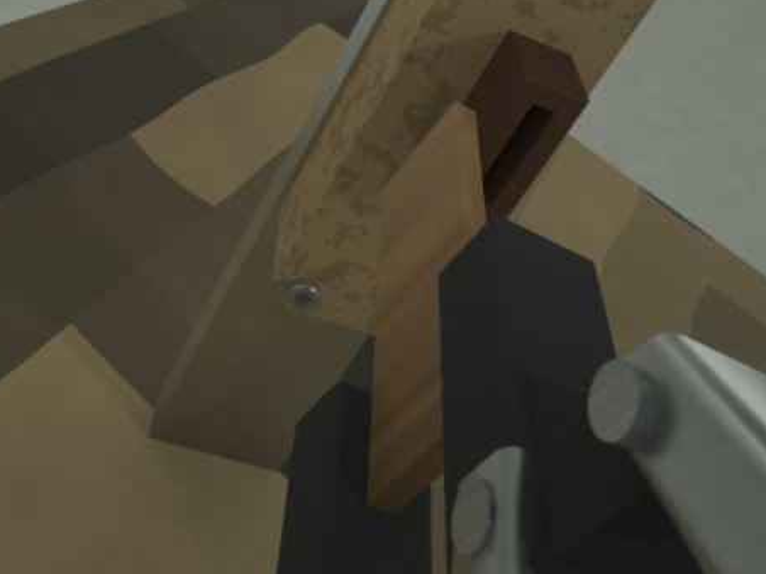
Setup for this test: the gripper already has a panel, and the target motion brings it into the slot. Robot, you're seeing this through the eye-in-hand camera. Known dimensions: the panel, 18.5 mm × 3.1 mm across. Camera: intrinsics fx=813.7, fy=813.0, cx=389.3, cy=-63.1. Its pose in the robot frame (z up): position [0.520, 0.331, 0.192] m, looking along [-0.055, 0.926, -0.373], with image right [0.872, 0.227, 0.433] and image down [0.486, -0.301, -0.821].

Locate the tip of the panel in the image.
[427, 149]
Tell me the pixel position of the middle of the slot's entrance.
[511, 157]
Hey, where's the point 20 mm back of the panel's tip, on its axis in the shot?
[429, 271]
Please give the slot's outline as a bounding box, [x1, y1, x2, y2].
[469, 104, 555, 207]
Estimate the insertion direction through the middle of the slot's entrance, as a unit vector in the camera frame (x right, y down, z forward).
[-0.03, -0.42, 0.91]
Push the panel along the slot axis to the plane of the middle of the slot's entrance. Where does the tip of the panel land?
[425, 130]
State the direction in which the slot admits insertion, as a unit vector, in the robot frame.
[-0.28, 0.96, 0.00]
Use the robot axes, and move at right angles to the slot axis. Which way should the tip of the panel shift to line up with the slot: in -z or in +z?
+z
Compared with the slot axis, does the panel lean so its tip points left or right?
right
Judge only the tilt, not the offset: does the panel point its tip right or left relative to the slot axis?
right
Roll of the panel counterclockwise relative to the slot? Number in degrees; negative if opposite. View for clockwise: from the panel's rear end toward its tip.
-6
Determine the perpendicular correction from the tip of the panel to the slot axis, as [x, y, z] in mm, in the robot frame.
[12.9, 3.7, 0.7]
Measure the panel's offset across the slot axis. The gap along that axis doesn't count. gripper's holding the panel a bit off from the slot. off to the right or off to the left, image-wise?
to the left
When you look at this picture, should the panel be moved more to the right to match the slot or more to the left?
right
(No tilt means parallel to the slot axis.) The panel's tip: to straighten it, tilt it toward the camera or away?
Away, by 2°.
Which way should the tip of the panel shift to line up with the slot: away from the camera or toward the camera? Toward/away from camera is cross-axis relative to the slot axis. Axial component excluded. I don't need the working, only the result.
away
